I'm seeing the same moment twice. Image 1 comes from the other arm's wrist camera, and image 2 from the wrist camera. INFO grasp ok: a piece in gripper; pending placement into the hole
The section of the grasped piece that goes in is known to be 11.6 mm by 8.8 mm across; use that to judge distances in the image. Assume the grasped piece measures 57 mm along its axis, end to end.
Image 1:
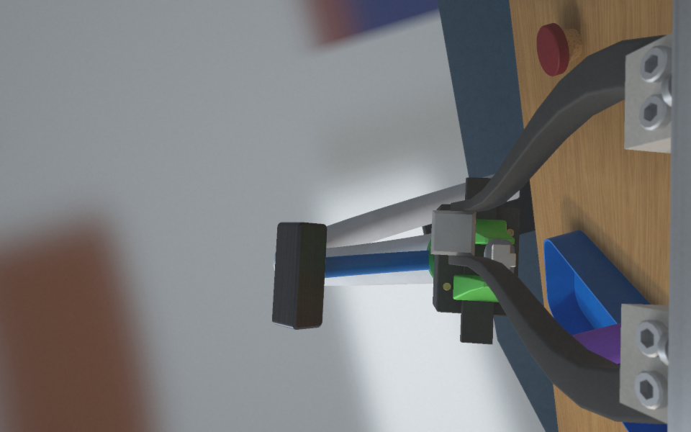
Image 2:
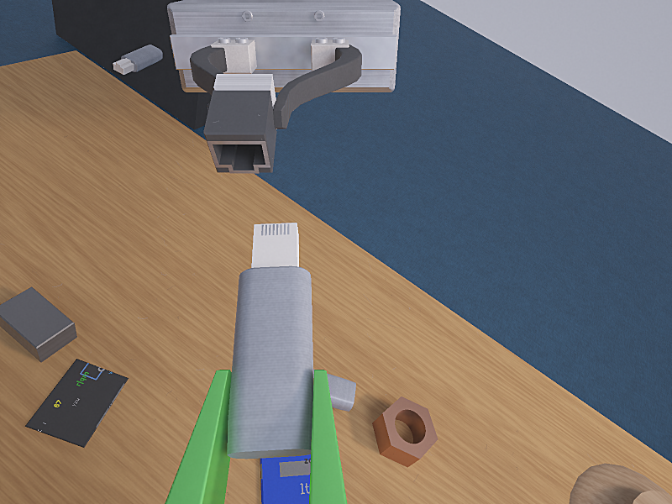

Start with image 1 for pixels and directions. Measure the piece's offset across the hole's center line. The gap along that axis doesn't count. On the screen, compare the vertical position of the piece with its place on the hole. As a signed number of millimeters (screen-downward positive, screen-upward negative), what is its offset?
+9.3 mm
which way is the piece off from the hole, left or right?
right
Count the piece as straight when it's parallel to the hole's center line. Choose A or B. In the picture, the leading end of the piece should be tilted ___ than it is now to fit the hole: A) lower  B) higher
A
